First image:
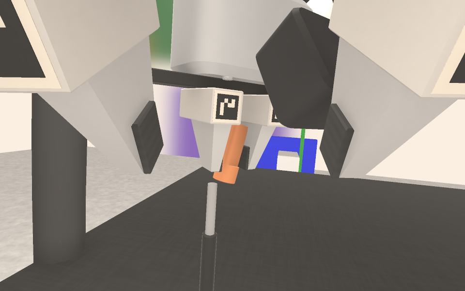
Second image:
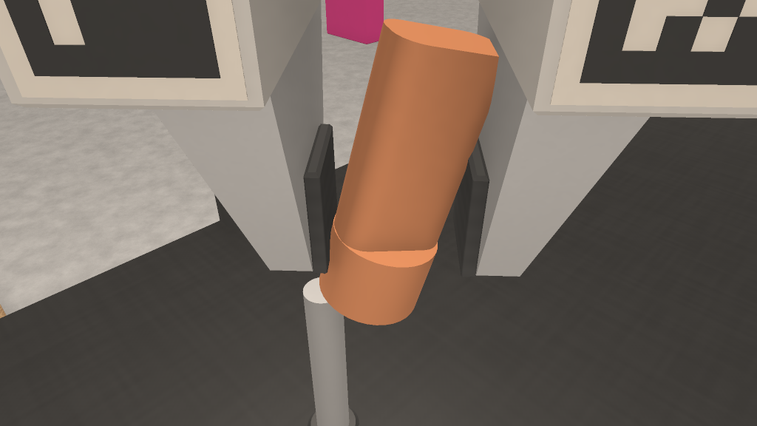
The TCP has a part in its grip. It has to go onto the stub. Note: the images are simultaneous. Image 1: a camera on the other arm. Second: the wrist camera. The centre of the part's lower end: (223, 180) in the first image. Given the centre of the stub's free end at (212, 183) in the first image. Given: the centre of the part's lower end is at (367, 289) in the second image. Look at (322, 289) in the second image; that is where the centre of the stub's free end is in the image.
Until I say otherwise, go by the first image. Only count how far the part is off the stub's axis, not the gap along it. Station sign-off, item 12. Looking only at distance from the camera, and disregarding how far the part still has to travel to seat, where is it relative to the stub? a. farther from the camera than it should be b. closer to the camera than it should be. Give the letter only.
a
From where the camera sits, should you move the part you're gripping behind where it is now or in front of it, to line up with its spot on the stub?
In front
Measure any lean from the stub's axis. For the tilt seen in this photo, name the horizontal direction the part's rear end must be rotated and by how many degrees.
Left, 12.4°
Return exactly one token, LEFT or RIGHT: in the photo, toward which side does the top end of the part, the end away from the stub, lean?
RIGHT
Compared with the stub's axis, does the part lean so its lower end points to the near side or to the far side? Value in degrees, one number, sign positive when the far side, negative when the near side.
-6.9
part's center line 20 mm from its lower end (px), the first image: (232, 149)
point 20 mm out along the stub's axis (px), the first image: (214, 150)
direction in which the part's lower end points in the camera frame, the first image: [-0.27, 0.96, -0.01]
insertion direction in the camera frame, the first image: [-0.07, 0.99, 0.12]
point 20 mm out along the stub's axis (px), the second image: (312, 167)
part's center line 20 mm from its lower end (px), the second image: (406, 167)
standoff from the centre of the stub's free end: 2 mm
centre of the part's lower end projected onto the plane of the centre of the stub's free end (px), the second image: (368, 298)
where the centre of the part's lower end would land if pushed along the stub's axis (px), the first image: (223, 183)
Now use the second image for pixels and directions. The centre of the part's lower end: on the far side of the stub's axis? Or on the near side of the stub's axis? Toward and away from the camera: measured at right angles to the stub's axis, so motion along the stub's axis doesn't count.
near side
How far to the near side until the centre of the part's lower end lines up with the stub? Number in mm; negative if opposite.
-2
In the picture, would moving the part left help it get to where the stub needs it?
Yes
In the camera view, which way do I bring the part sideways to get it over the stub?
To the left
